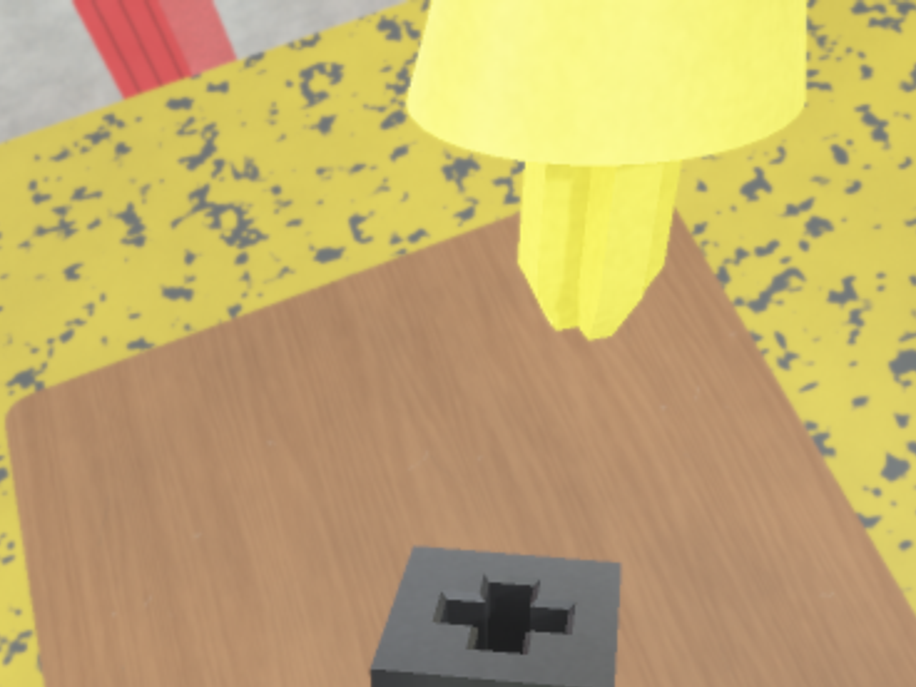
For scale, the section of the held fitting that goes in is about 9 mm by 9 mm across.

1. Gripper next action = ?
Tilt the held fitting's back end 2° to the left and 14° away from the viewer, pivoting on its leading end. Roll it 28° clockwise, as seen from its back end. Shift the held fitting 4.6 mm to the left and 3.1 mm toward the viewer. Then guide it straight in.
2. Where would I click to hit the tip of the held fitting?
(584, 317)
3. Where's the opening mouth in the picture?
(505, 611)
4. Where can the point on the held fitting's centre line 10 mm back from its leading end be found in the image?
(601, 176)
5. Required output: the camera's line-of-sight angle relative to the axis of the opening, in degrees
56
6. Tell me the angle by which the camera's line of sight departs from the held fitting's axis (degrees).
57
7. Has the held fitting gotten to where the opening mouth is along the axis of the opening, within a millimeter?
No
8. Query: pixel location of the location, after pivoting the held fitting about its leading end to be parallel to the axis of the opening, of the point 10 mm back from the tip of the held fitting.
(595, 162)
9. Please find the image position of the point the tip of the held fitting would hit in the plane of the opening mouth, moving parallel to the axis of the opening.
(565, 593)
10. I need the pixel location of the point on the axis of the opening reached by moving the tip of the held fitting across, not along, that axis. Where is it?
(514, 330)
